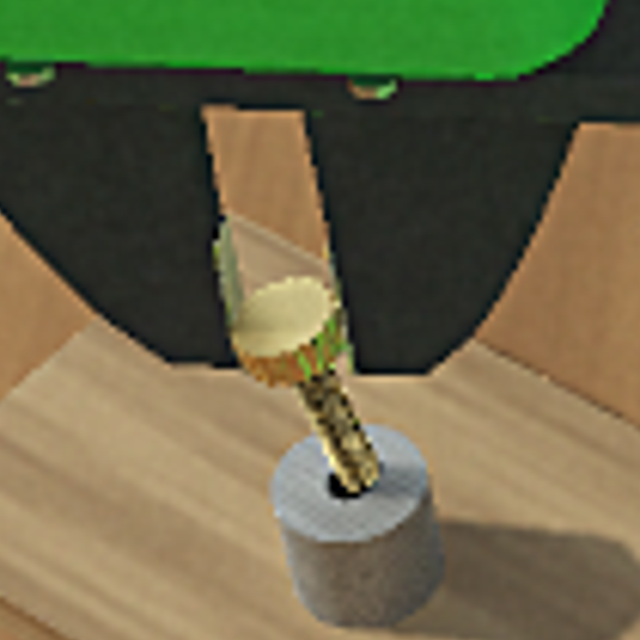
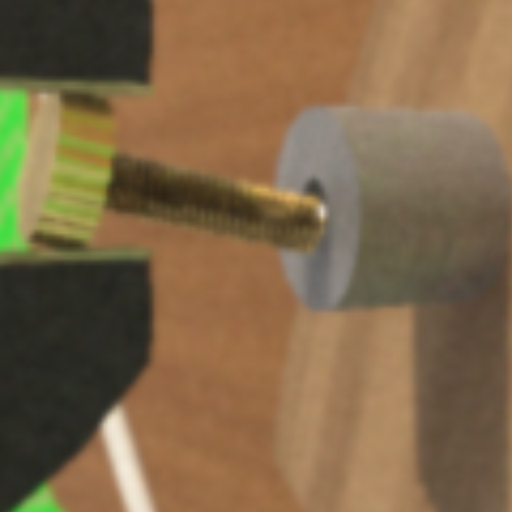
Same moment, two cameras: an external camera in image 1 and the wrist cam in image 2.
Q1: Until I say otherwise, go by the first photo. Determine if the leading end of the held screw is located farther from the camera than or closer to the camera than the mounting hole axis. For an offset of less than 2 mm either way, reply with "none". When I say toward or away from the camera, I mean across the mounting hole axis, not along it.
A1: none
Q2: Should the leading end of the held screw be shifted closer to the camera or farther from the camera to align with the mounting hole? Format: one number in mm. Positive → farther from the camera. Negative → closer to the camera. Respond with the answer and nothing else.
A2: -0.2
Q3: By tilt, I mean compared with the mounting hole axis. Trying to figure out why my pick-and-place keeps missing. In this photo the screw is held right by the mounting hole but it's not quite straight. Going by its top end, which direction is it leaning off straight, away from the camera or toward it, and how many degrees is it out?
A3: Away from the camera, 4.8°
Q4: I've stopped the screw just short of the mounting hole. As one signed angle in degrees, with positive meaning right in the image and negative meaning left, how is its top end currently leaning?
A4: -10.9°
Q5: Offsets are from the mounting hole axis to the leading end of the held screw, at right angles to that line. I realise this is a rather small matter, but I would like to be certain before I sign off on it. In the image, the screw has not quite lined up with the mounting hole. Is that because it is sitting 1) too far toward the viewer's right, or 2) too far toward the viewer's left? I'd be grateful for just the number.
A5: 1
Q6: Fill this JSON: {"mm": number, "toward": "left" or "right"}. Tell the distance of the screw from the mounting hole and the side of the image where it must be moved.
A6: {"mm": 1.6, "toward": "left"}
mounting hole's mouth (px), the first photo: [349, 481]
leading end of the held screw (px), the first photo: [362, 473]
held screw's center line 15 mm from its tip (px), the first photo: [315, 383]
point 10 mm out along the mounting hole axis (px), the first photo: [335, 422]
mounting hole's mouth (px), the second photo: [314, 209]
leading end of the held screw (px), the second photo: [311, 226]
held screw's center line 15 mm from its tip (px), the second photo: [155, 191]
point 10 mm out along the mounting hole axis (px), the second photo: [210, 211]
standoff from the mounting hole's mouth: 0.6 mm
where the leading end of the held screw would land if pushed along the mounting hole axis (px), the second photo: [318, 226]
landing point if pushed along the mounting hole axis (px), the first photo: [362, 477]
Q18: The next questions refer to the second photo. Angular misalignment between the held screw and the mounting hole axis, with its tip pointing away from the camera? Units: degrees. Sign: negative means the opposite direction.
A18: 1.1
